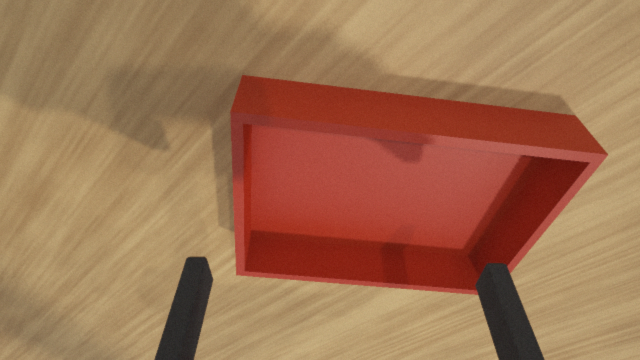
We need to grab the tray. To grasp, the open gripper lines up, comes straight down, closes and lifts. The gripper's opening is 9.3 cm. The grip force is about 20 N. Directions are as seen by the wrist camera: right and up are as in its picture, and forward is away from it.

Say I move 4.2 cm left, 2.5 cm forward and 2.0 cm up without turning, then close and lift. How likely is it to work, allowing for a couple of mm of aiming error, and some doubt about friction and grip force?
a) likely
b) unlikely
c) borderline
a
